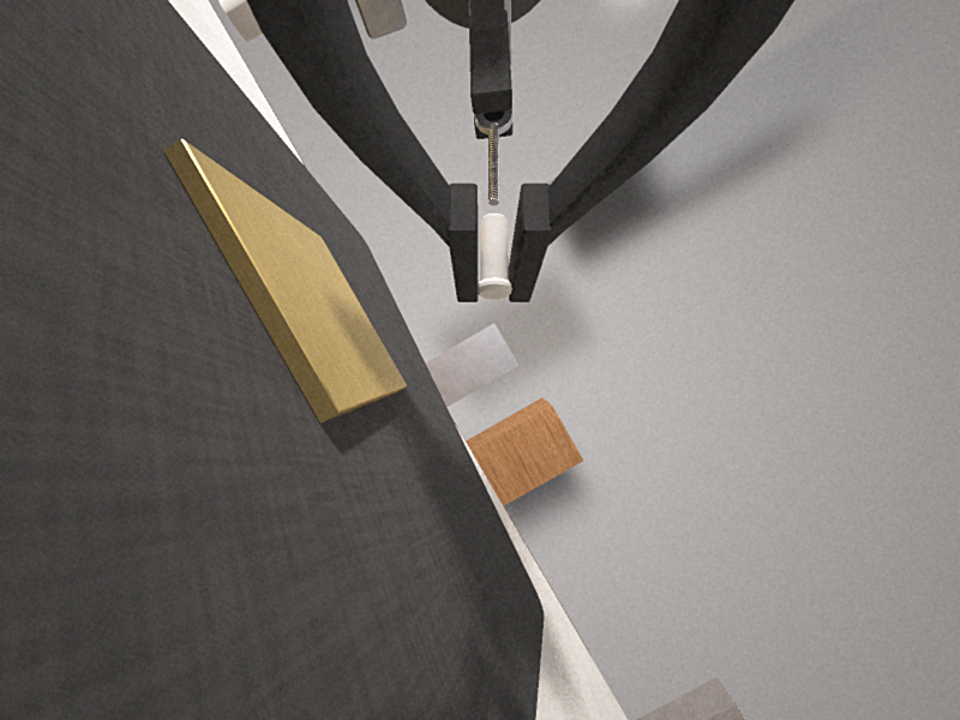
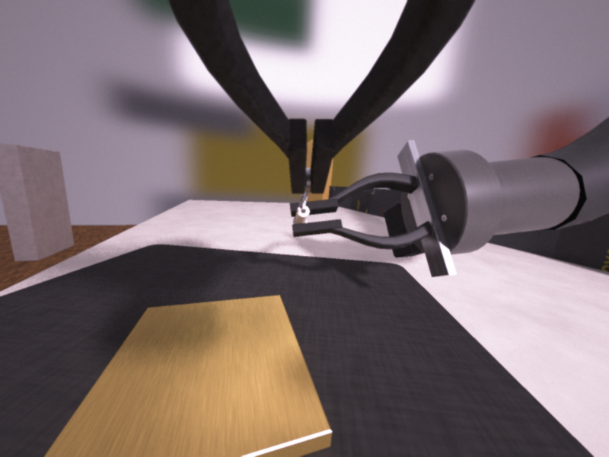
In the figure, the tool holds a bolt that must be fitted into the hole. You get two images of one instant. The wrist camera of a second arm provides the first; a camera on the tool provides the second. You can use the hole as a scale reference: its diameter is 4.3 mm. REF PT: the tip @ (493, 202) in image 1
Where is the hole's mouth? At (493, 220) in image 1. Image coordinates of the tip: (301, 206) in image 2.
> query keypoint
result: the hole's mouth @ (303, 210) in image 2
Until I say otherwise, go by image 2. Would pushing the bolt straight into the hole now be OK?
No. Shift the bolt 1.9 mm right and 0.7 mm farther from the camera. Then slide it straight in.
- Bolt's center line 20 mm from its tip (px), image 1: (493, 151)
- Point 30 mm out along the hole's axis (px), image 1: (493, 140)
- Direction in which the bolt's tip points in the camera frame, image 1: [-0.01, 0.98, -0.18]
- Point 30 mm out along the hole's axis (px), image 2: (309, 191)
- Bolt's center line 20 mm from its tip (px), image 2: (304, 193)
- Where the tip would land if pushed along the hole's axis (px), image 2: (300, 211)
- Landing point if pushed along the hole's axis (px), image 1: (493, 223)
